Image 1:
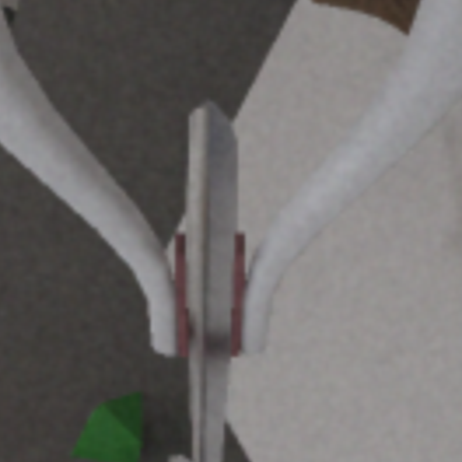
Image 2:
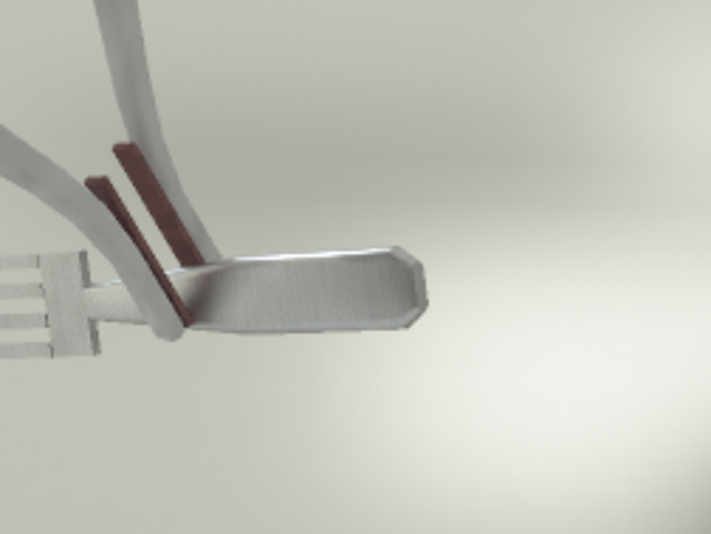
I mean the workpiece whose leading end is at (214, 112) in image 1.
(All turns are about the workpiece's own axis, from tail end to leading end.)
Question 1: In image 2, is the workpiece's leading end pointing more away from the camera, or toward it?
toward
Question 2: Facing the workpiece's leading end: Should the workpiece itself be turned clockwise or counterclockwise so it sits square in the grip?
counterclockwise
